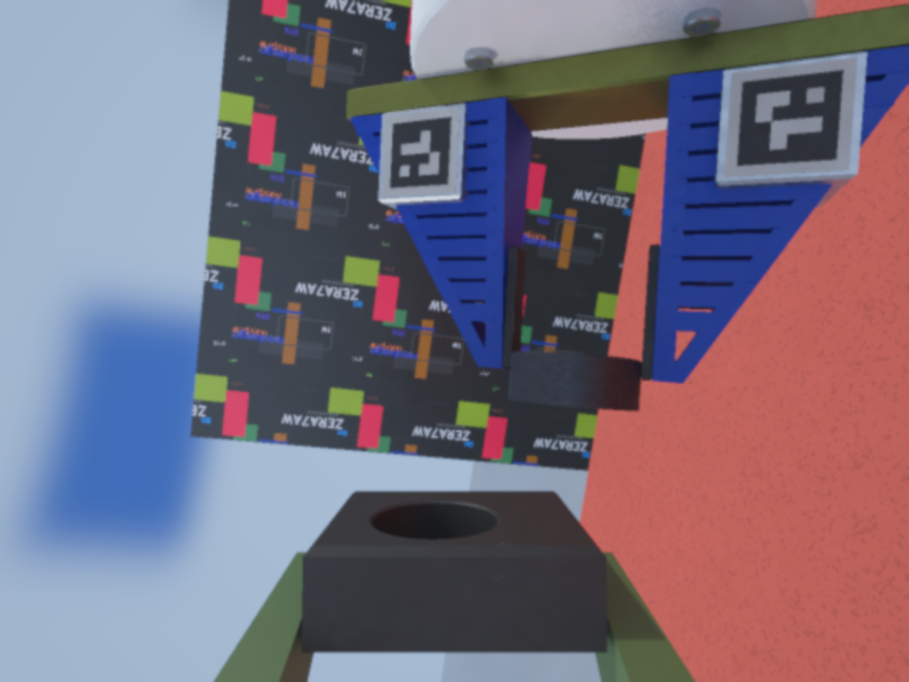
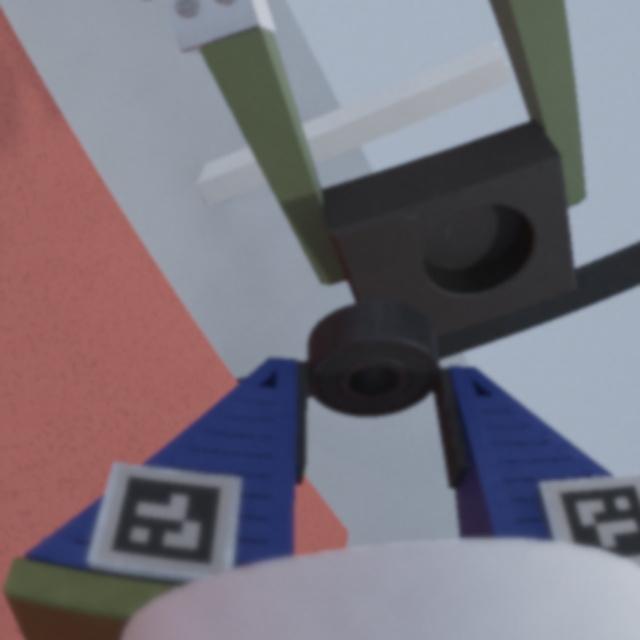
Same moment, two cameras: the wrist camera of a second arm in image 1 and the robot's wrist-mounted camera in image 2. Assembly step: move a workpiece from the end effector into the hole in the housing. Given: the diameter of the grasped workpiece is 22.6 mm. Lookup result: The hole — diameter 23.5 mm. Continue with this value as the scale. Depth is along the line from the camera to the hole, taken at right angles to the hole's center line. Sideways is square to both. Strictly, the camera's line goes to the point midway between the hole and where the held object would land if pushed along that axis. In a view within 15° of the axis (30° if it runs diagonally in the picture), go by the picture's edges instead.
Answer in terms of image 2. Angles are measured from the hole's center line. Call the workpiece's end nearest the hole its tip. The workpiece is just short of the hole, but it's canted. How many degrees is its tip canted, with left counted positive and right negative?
-4.7°
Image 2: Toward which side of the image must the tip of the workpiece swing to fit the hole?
Left
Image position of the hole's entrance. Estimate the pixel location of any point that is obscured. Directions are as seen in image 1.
[435, 517]
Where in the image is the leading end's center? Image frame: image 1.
[571, 404]
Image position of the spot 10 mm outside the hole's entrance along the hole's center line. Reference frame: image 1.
[435, 464]
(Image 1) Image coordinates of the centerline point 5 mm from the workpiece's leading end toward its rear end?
[573, 376]
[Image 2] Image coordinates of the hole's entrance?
[479, 253]
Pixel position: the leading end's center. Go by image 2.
[371, 343]
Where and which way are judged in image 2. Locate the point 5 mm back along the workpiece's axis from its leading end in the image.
[373, 365]
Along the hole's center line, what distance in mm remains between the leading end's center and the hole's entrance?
21.7 mm
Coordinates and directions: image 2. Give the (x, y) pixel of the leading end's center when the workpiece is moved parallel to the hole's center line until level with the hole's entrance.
[356, 265]
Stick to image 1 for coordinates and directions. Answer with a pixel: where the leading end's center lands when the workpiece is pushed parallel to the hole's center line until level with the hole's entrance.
[572, 529]
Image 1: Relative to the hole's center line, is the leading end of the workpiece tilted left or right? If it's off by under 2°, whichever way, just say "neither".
left
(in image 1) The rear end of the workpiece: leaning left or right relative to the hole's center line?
right
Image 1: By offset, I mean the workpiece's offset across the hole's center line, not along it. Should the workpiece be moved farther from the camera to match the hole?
Yes
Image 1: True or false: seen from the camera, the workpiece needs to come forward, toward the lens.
False
